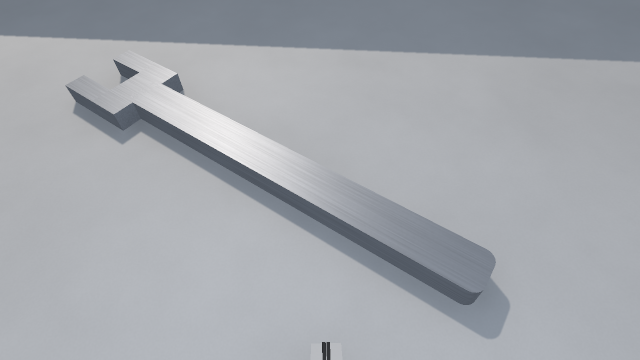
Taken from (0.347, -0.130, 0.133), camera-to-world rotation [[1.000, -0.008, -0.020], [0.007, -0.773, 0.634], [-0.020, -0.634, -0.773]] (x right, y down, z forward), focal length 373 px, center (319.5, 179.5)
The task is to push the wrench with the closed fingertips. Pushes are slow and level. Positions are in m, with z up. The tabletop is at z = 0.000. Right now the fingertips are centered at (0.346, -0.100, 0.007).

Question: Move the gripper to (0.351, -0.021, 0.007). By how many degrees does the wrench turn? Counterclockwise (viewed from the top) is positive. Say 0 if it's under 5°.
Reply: 13
